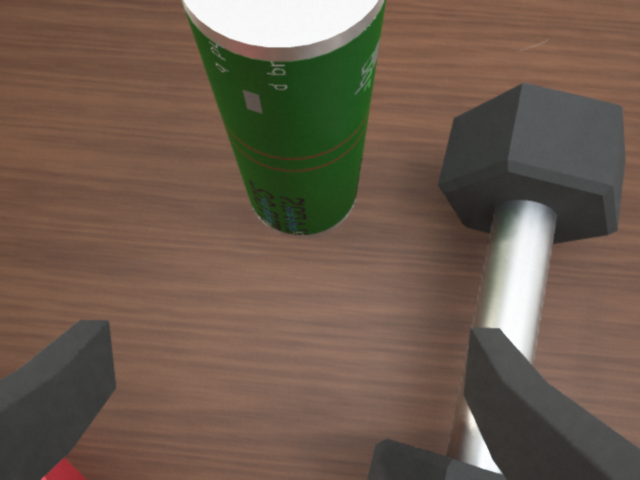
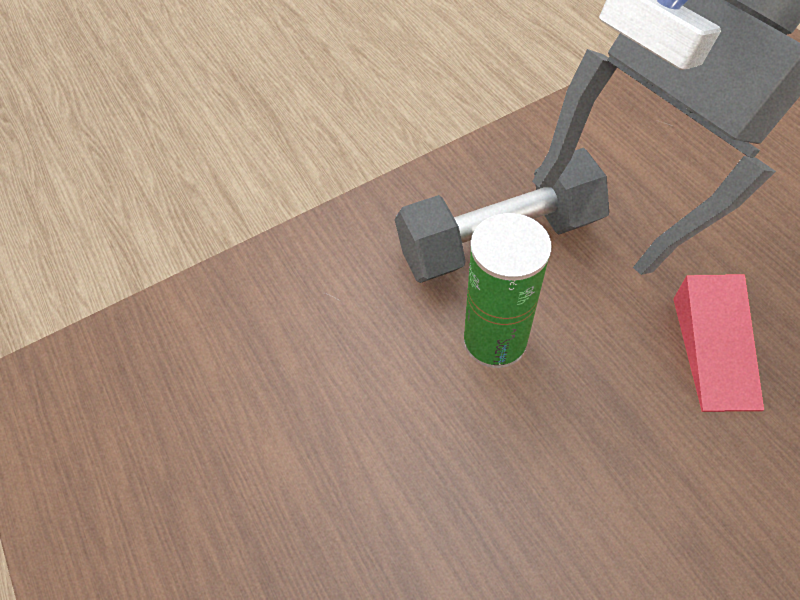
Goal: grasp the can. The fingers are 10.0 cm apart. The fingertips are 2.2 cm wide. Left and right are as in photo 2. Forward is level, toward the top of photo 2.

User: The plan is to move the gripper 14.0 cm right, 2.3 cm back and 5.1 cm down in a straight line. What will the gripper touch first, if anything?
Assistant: Nothing
